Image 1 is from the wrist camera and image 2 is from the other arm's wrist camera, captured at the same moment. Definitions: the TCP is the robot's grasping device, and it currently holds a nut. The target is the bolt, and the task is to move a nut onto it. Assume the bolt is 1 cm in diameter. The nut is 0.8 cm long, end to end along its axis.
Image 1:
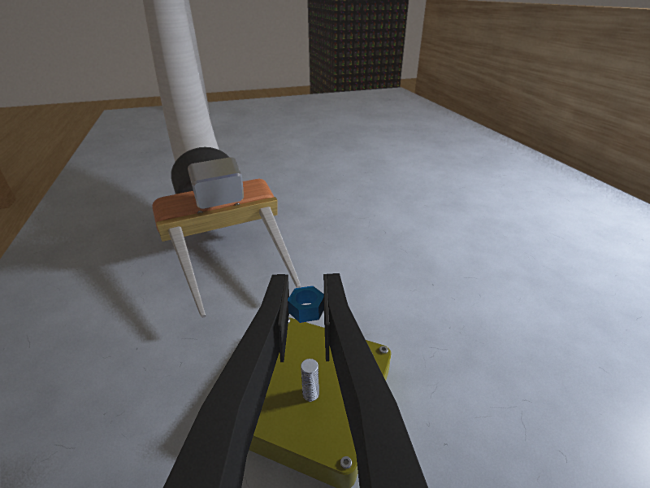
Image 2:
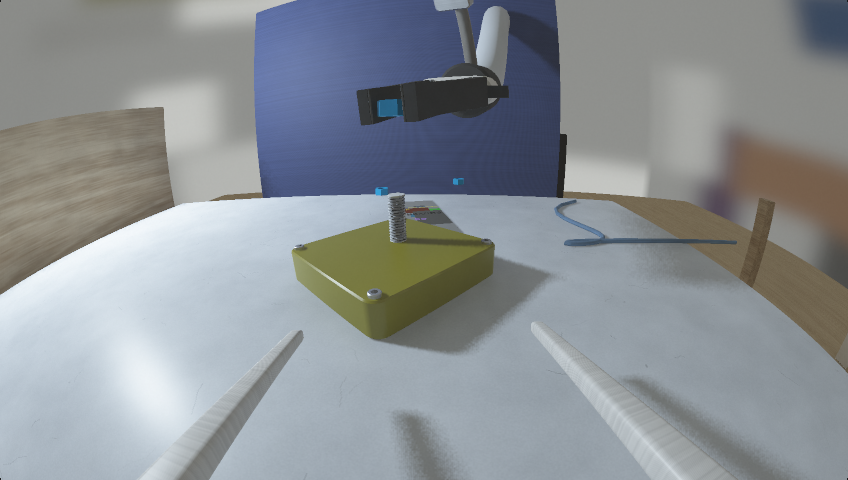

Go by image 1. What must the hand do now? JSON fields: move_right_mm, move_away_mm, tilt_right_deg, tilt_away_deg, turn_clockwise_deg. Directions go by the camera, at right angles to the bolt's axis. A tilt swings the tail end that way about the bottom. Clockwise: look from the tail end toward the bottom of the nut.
{"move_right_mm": -0.1, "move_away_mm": 0.2, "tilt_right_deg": 1, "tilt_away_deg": -2, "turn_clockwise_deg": 0}
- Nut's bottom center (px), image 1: (307, 310)
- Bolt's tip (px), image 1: (309, 365)
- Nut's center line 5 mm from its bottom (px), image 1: (306, 302)
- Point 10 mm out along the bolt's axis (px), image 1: (308, 353)
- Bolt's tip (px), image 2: (396, 194)
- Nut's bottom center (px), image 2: (393, 116)
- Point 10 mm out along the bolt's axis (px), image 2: (395, 176)
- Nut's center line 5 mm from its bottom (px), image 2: (393, 106)
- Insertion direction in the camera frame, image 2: [0.02, 0.94, 0.34]
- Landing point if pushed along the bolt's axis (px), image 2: (396, 194)
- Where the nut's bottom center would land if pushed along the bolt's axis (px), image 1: (309, 365)
